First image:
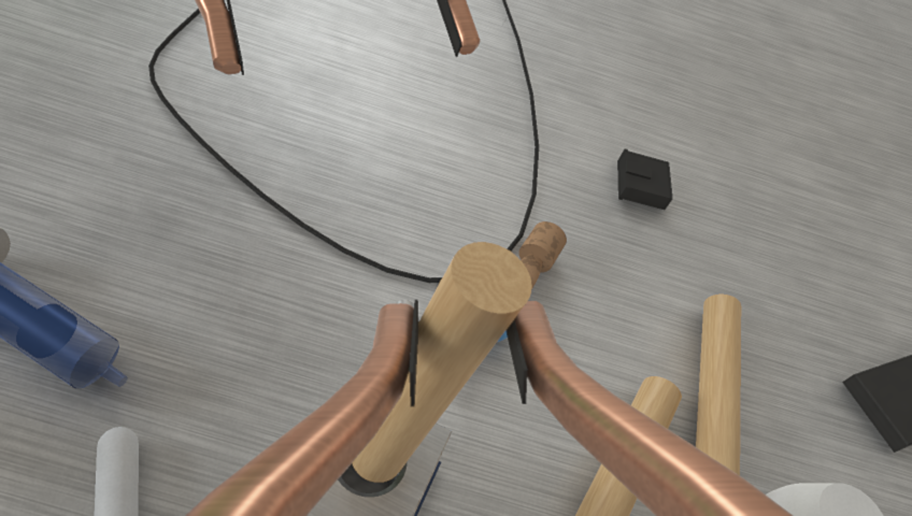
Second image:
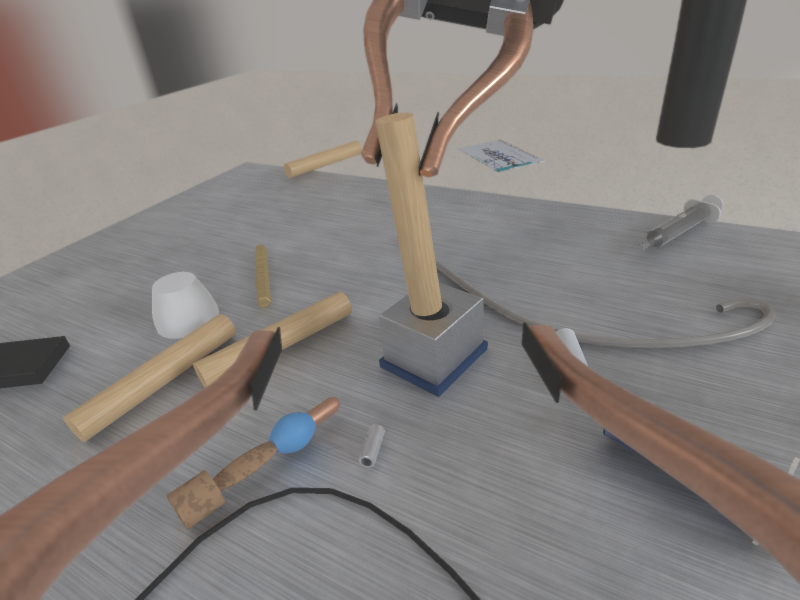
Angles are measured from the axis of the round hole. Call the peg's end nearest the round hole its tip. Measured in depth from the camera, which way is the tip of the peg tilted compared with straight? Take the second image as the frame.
Toward the camera
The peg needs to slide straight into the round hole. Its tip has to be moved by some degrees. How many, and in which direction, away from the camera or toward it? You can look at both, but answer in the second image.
2 degrees, away from the camera.
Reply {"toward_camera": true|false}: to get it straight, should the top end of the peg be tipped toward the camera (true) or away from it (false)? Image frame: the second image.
{"toward_camera": true}
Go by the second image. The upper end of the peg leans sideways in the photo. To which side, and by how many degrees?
Left, 5°
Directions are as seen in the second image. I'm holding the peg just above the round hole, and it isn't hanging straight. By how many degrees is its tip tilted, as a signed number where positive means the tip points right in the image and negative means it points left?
5°
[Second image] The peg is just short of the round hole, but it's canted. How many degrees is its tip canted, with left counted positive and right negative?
-5°
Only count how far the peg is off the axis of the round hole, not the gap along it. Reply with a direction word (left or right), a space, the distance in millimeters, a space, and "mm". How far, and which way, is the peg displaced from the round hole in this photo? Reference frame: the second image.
left 2 mm
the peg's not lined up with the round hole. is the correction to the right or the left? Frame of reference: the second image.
to the right
